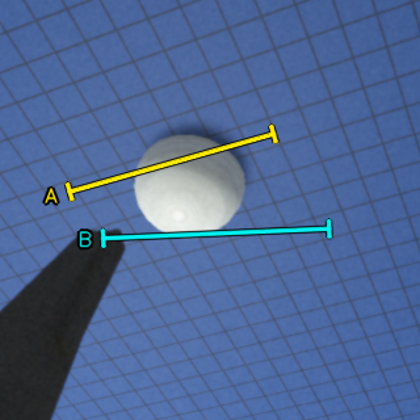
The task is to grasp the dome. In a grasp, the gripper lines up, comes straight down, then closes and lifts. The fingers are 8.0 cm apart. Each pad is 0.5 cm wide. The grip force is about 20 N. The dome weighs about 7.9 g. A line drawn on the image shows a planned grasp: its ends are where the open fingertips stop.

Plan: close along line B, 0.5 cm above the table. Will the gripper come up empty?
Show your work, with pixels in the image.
Open fingertips: (103, 238) and (329, 228)
Way in: clear.
The fingers overlap it by 0.4 cm from their tips.
They only catch its edge, so the first finger pushes it aside.
Answer: Yes.
